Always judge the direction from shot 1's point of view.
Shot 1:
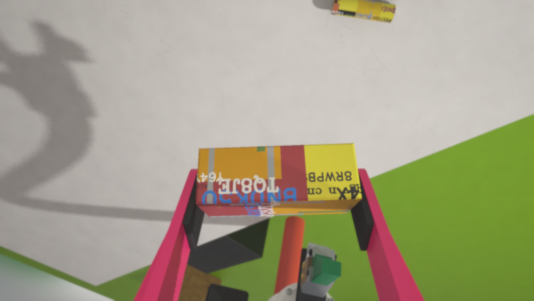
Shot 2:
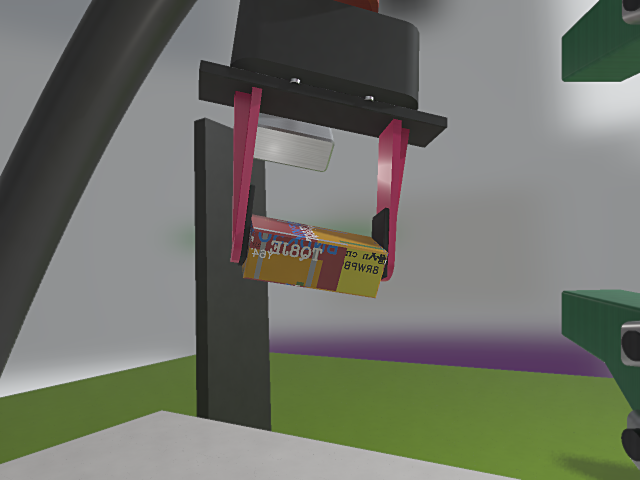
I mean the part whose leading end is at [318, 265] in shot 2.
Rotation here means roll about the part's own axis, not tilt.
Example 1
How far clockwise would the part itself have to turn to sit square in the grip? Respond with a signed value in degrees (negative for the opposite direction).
2
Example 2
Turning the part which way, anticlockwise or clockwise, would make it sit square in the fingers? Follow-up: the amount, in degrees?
Clockwise, 2 degrees
